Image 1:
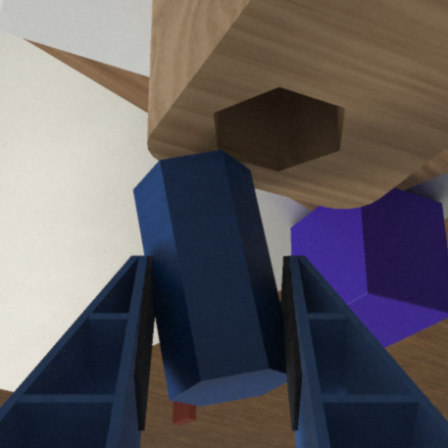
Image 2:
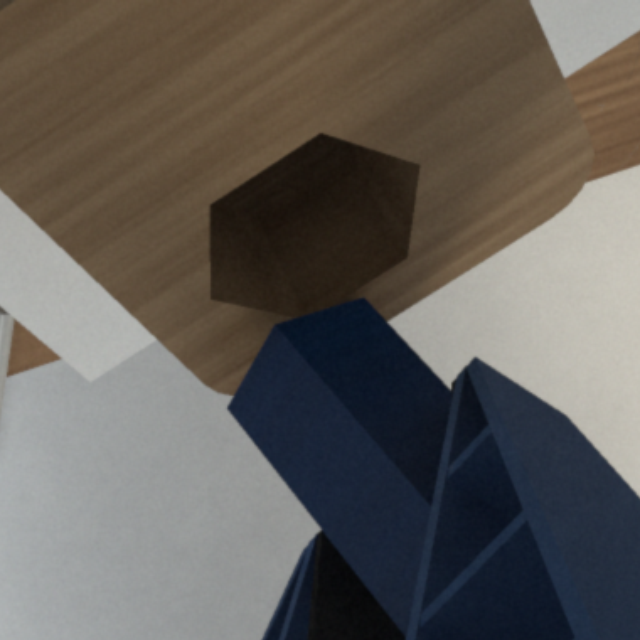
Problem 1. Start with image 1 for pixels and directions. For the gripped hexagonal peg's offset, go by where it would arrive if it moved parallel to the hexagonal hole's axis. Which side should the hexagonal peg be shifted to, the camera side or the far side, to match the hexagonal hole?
The camera side, 10.3 mm.
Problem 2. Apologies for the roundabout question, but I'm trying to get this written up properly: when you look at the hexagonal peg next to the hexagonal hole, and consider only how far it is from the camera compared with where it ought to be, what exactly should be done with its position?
Move it closer to the camera
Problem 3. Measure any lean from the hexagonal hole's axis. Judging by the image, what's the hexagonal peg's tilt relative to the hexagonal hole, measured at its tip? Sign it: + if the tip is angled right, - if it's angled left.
-11°
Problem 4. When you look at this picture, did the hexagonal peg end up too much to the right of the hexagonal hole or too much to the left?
left
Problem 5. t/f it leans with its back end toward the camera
false
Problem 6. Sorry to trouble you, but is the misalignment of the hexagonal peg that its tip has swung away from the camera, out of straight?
No
